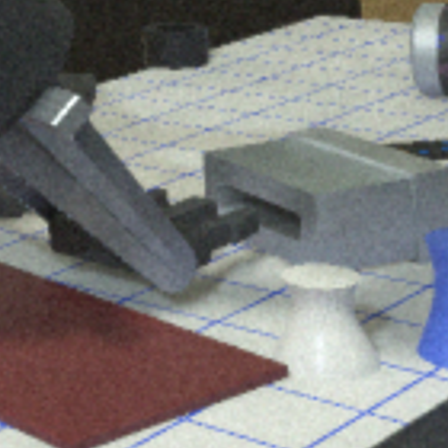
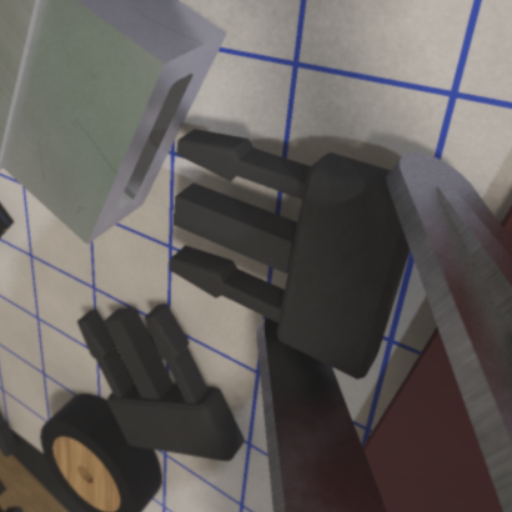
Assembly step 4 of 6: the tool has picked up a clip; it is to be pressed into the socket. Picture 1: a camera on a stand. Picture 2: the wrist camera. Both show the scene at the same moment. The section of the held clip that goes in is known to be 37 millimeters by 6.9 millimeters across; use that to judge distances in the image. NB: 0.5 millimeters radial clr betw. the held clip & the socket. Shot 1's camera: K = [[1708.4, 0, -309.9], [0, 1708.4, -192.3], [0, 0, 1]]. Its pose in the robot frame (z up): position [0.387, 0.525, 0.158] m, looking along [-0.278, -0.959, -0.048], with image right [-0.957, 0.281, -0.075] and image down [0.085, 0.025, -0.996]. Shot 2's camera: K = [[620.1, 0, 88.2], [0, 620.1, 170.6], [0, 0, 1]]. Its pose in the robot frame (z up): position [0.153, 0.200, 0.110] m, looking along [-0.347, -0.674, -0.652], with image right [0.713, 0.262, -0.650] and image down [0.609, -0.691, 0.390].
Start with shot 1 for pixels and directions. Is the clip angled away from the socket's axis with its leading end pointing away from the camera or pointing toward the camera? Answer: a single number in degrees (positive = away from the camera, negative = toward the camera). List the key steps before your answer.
If it were straight, the clip would be seen about 59° from end-on
It's seen about 40° from end-on
Its rear end leans 59 - 40 = 19° toward the camera, so its leading end points away from the camera
Final answer: 19
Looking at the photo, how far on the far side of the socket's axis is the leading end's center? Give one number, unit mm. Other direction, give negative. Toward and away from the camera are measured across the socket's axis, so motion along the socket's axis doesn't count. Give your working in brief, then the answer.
Shot 1: leading end at (207, 209), socket at (258, 210)
Shot 2: leading end at (181, 203), socket at (151, 147)
Let g be the gap along the axis, d the offset away from shot 1's camera, and s the offset downward in shot 1
s ≈ -2.7 mm
In shot 1 it looks 13.2 mm out along the axis: 0.85 g + 0.53 d = 13.2
In shot 2 it looks 5.3 mm across the axis (down is positive): 0.5 d - 0.86 s = 5.3
Solving: g = 11.8 mm, d = 6.0 mm
Final answer: 6.0
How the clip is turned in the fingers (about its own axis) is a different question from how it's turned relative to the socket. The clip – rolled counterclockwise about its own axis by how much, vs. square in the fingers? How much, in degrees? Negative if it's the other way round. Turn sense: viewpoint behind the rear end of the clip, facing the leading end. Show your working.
Across its leading end, its midline runs from (206, 197) to (208, 221)
Square in the fingers, that would run from (206, 197) to (208, 221)
So it's rolled about 0°
Final answer: 0
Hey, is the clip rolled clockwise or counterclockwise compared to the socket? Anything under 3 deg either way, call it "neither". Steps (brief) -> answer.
Across its leading end, its midline runs from (206, 197) to (208, 221)
Matched to the socket, that would run from (206, 197) to (208, 221)
So it's rolled about 0°
Final answer: neither
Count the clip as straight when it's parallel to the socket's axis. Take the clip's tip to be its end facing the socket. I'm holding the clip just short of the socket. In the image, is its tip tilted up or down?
Up
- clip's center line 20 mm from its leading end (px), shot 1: (162, 226)
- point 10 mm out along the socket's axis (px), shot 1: (226, 216)
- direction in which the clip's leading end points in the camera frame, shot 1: [0.79, -0.10, 0.61]
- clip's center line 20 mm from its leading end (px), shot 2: (268, 238)
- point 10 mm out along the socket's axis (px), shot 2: (187, 175)
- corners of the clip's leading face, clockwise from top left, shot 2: (177, 139), (195, 127), (185, 256), (168, 271)
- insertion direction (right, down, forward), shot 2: [-0.71, -0.61, 0.35]
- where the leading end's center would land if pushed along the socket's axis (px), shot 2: (140, 169)
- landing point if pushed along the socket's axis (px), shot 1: (244, 203)
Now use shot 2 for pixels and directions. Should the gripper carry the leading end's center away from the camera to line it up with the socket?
no
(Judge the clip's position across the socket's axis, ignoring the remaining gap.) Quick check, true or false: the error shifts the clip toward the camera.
False
